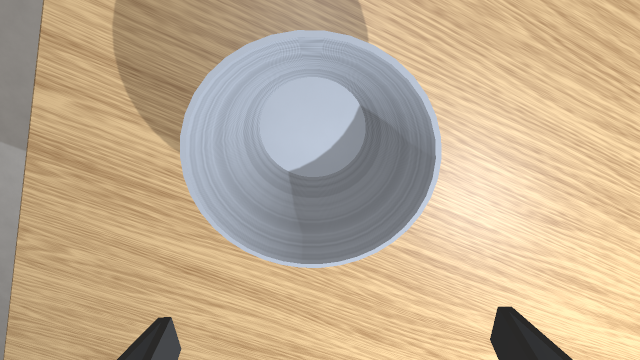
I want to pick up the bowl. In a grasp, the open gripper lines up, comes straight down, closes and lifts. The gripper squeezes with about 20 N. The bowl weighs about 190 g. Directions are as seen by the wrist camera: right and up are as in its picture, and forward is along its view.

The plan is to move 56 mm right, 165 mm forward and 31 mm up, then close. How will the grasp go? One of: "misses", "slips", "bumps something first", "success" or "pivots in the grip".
pivots in the grip

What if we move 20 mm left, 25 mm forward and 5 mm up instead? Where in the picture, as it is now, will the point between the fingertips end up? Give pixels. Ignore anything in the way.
(273, 286)

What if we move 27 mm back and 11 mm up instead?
(337, 325)

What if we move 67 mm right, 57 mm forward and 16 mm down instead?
(486, 314)

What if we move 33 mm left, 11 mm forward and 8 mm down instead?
(223, 340)
